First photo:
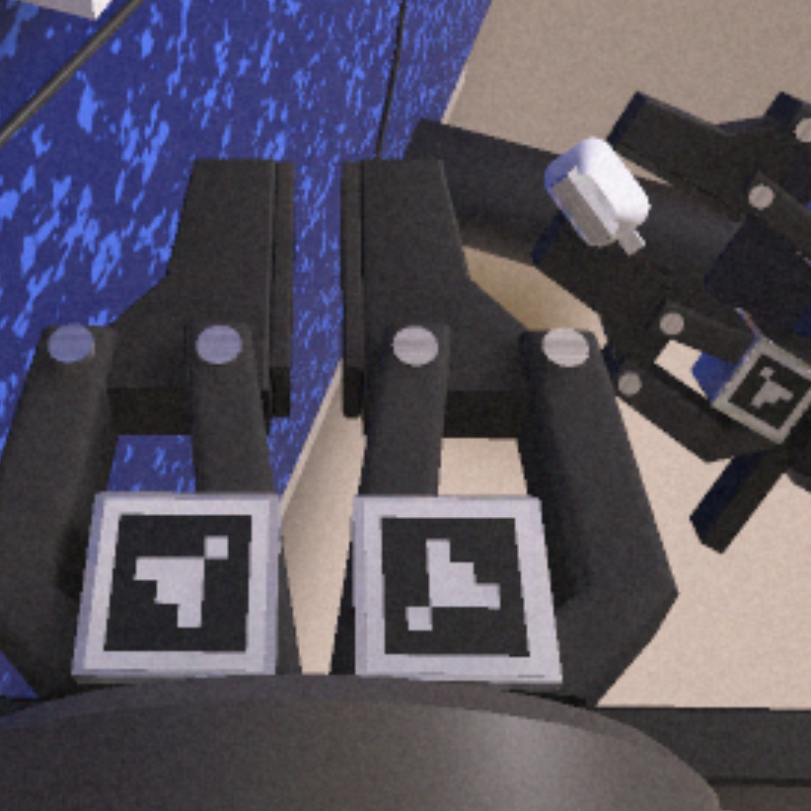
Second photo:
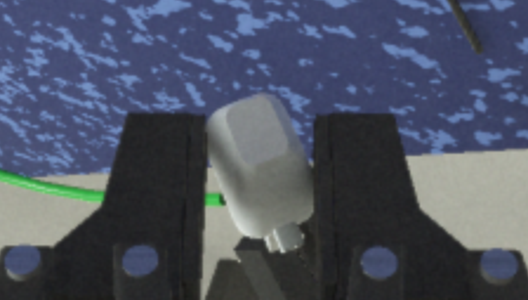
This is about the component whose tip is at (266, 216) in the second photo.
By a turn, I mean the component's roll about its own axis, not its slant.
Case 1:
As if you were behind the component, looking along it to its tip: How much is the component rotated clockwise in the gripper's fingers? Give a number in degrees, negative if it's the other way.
-22

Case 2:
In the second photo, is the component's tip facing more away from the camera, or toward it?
away

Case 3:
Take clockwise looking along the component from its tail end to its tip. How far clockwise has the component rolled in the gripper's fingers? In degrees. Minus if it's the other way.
-22
